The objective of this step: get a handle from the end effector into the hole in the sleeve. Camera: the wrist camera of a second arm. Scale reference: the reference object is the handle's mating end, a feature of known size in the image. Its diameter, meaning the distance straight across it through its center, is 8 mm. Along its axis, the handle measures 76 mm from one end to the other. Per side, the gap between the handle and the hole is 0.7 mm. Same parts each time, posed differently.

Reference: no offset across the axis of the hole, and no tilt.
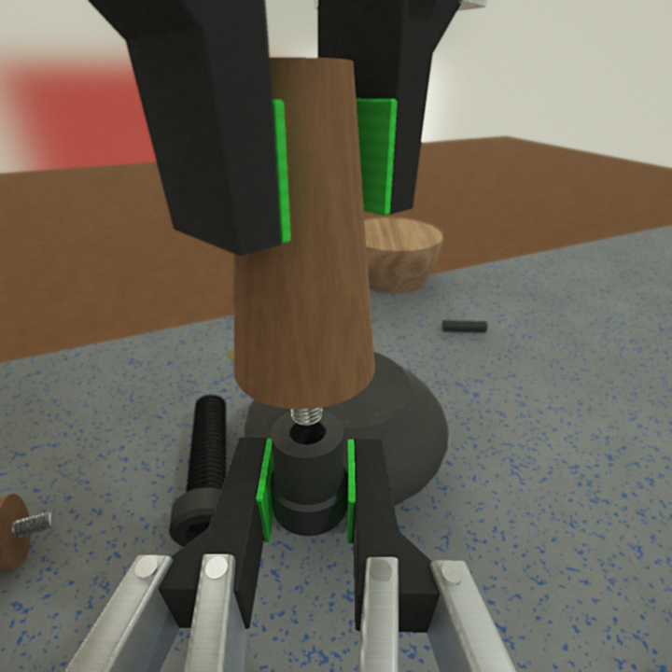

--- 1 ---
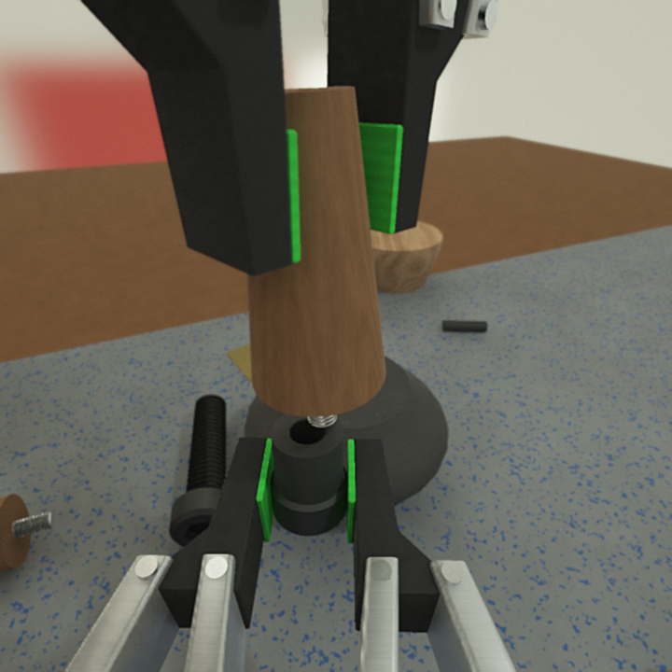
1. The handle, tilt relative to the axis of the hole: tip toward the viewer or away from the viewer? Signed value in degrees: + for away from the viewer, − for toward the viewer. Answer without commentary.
2
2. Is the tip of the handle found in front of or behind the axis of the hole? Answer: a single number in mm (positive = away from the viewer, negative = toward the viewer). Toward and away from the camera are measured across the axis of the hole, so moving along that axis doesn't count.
3.6
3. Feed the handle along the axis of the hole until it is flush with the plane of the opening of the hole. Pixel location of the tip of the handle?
(322, 421)

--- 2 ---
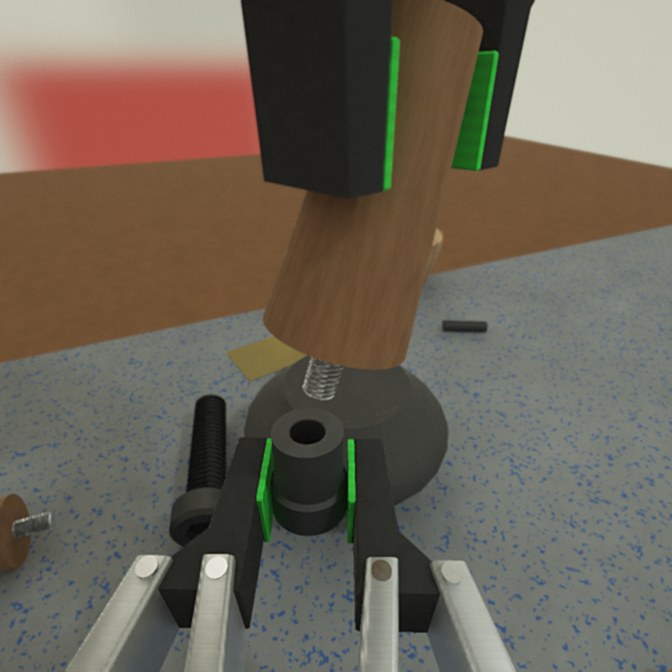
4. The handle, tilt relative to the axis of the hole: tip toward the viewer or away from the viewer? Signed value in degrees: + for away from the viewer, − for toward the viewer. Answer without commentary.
-7
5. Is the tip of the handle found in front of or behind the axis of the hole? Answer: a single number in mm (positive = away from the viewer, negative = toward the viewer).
-3.2
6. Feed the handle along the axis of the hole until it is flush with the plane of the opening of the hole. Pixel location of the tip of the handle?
(319, 439)

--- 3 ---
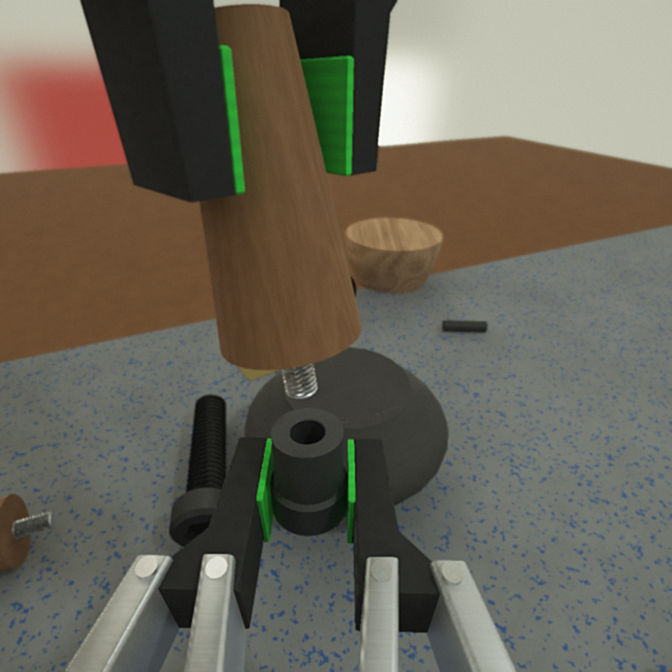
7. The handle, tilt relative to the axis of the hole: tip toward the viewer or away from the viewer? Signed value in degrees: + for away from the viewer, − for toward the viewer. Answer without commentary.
-5
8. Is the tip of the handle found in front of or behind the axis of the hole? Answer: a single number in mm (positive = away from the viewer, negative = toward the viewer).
1.3
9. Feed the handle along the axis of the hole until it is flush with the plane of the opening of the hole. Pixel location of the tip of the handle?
(303, 427)

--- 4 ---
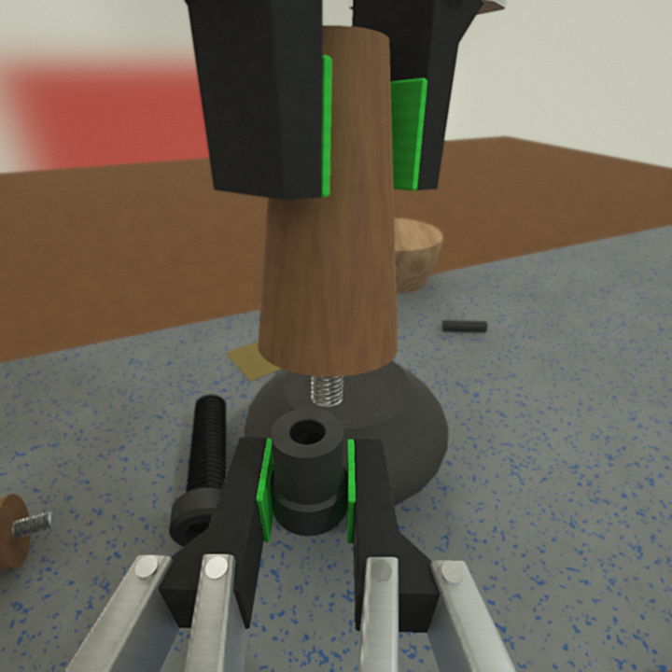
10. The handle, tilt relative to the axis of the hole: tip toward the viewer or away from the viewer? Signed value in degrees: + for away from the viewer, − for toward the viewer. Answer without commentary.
-6
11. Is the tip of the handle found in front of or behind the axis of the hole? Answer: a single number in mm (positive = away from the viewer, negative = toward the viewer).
1.1
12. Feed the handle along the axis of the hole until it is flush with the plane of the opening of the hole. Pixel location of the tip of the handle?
(327, 427)
